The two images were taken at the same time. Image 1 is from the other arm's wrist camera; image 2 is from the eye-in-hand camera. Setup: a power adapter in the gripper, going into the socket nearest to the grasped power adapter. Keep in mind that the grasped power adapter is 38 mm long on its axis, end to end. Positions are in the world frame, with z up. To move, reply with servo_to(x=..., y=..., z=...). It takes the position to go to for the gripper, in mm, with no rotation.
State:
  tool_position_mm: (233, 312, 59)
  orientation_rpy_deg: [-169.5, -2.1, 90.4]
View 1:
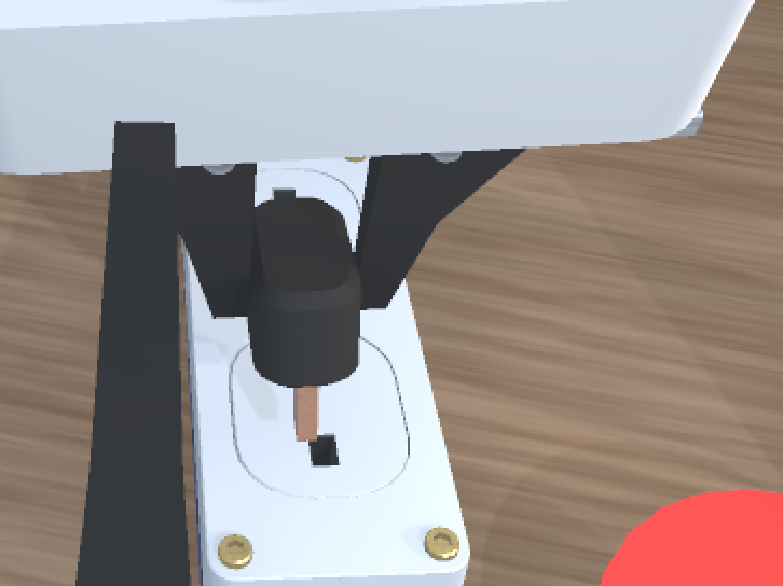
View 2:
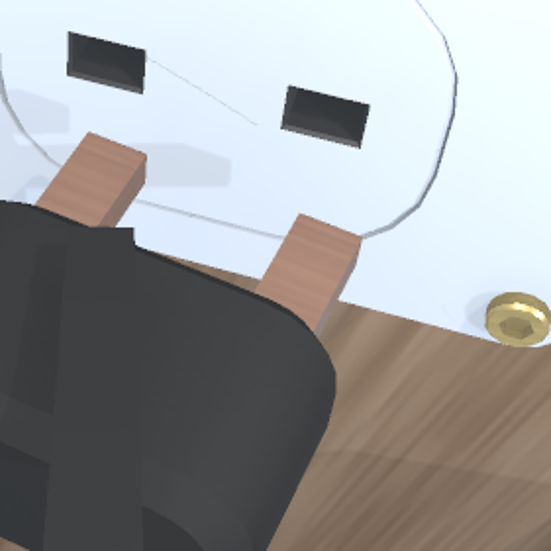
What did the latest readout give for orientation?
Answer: [-169.5, -2.1, 90.4]
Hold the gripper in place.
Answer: servo_to(x=233, y=312, z=59)
